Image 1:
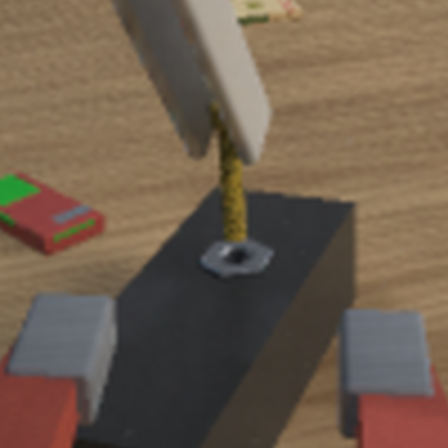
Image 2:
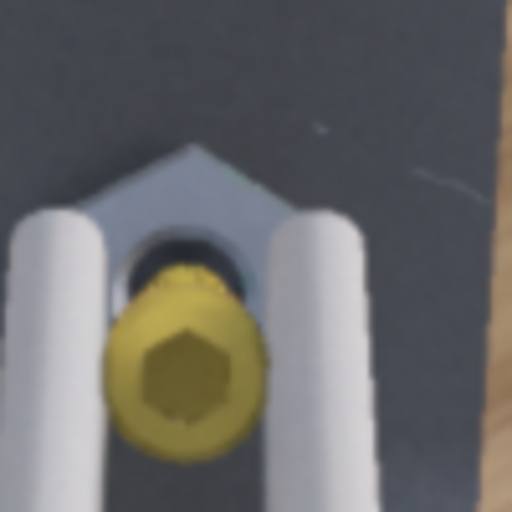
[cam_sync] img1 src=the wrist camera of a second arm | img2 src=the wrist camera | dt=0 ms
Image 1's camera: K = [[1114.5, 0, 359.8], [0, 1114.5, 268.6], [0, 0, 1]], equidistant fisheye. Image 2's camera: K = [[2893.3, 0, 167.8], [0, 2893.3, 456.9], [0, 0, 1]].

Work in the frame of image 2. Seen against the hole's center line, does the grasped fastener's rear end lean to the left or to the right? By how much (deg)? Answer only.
0 degrees

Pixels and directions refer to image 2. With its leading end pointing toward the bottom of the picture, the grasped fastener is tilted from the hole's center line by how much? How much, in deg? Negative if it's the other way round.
0

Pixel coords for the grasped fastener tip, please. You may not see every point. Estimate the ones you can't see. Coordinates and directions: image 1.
(234, 237)

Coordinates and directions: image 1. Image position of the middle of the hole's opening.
(236, 255)

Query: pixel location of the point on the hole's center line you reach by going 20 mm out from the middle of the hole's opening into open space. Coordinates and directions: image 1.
(230, 153)

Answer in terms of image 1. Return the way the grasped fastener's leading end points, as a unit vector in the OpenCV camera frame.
[0.00, 0.87, 0.50]

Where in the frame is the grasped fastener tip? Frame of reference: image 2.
(185, 309)

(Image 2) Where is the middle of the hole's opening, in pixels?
(185, 298)

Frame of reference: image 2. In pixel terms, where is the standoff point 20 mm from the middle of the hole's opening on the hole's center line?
(184, 345)

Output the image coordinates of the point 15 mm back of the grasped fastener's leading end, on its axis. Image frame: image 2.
(185, 345)

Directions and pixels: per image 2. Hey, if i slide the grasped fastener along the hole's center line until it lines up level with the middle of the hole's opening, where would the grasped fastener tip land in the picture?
(185, 301)

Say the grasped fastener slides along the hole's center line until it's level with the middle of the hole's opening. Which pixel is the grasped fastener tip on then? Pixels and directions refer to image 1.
(236, 255)
